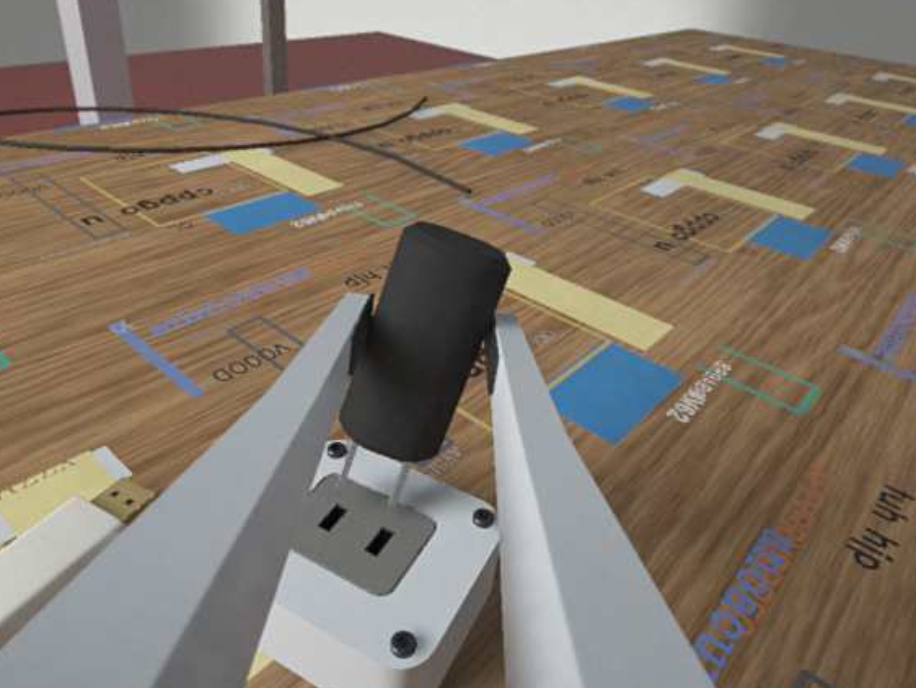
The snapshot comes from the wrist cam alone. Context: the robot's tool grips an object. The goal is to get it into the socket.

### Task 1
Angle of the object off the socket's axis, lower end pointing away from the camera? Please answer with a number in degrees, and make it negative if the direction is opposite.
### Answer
-13
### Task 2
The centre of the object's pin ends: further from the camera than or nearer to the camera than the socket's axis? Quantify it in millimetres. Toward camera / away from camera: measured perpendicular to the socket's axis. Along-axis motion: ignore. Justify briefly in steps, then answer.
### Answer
Lower end at (365, 495), socket at (356, 528)
Gap along the axis ≈ 3.7 mm
Pushed straight in, it lands at (365, 506)
Its miss has a component of 22.2 px further from the camera
Scale that way ≈ 3.35 px/mm
Offset = 22.2 / 3.35 = 6.6 mm
Answer: 6.6 mm further
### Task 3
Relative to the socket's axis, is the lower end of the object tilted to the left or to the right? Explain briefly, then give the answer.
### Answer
Lower end at (365, 495)
50 mm back along its center line: (437, 300)
If it were straight, that would be at (372, 312)
The difference has a component of 67.7 px to the right
At about 4.9 px/mm, that's 67.7 / 4.9 = 13.8 mm
Its back end leans asin(13.8 / 50) = 16° that way, so its lower end points to the left
Answer: Left
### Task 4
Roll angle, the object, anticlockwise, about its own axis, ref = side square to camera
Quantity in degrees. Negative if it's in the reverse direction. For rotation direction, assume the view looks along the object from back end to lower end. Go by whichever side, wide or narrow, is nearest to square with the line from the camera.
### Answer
+4
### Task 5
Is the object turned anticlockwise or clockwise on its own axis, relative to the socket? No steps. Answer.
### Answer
Anticlockwise
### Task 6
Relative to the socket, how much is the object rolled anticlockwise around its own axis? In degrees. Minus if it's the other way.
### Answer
+23
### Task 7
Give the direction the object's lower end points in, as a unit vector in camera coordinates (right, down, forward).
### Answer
[-0.33, 0.90, 0.28]
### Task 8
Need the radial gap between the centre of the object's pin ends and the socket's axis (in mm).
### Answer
6.9
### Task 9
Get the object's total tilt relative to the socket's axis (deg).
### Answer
21
